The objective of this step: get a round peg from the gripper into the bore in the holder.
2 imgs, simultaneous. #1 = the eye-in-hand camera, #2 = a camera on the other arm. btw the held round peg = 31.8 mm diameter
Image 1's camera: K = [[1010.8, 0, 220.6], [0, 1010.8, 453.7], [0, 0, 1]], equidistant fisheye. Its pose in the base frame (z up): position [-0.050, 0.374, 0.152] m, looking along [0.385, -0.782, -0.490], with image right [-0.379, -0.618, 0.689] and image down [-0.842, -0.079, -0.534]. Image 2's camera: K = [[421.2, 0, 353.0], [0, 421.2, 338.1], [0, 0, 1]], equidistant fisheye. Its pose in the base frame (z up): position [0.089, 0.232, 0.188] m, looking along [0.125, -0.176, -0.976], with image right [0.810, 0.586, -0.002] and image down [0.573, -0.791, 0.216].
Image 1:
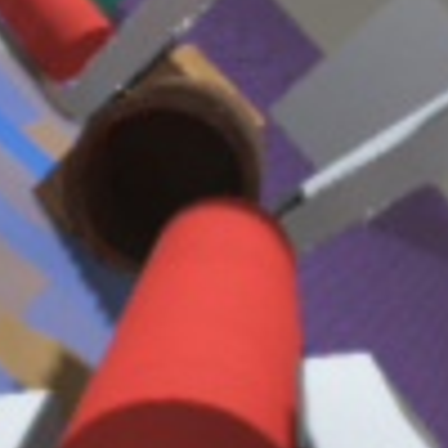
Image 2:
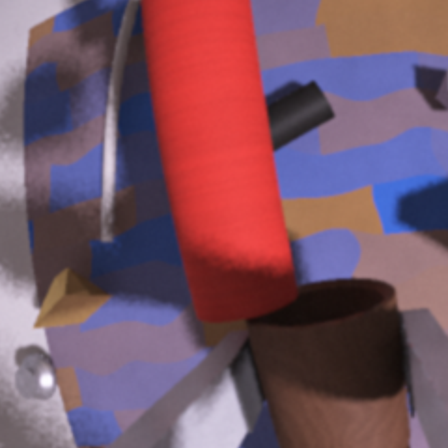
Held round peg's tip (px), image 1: (224, 264)
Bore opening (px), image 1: (160, 190)
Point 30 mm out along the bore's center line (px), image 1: (144, 217)
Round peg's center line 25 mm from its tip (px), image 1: (218, 294)
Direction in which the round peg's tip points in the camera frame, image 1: [0.05, -0.42, 0.90]
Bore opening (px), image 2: (319, 299)
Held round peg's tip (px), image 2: (247, 302)
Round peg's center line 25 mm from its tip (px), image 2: (229, 222)
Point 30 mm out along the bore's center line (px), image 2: (302, 197)
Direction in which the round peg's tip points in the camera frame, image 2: [0.14, 0.91, 0.38]
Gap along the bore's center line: 2.0 mm
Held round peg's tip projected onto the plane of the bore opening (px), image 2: (248, 308)
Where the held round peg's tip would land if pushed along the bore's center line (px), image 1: (225, 262)
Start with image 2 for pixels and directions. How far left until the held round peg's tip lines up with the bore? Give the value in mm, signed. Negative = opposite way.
-21.4
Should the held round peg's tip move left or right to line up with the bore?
Right
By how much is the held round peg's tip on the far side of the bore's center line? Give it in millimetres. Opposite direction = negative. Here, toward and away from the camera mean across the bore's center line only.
+5.7
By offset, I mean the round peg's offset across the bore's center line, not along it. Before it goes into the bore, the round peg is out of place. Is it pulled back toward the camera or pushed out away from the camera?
Pushed out
